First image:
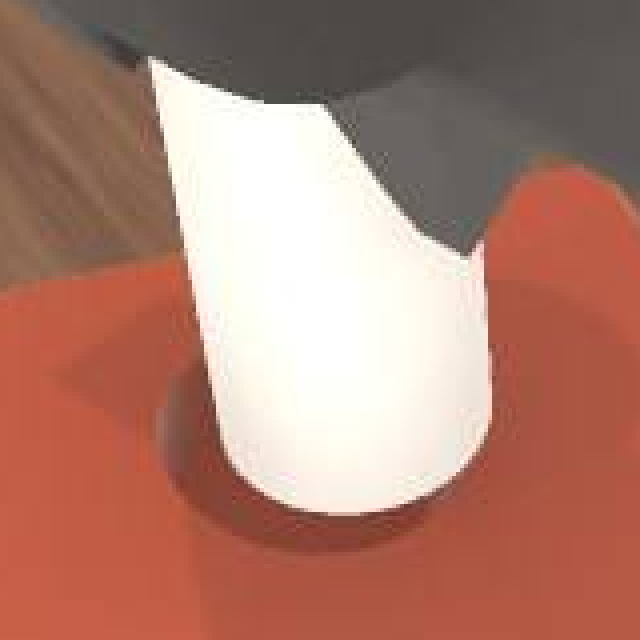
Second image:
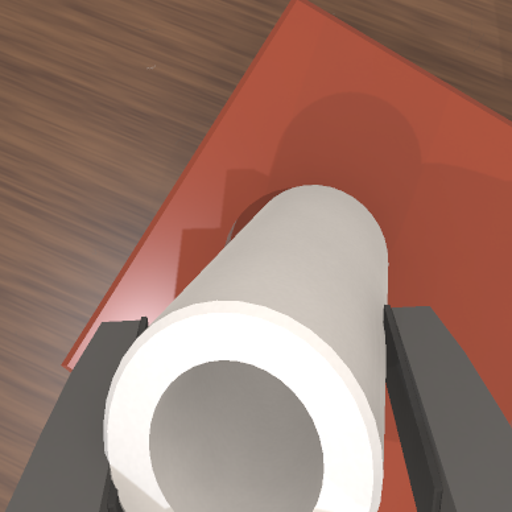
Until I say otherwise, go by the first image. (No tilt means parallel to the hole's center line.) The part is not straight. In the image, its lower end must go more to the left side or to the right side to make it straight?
left

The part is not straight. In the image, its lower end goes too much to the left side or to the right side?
right

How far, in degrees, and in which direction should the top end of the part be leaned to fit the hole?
11.7° to the right

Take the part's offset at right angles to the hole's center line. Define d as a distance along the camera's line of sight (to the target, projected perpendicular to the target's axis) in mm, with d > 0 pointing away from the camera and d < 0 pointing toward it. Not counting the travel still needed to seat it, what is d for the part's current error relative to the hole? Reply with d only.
1.2

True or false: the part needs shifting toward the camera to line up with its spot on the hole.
True

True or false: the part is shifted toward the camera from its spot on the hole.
False

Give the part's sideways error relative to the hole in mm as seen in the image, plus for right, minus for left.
+5.8 mm
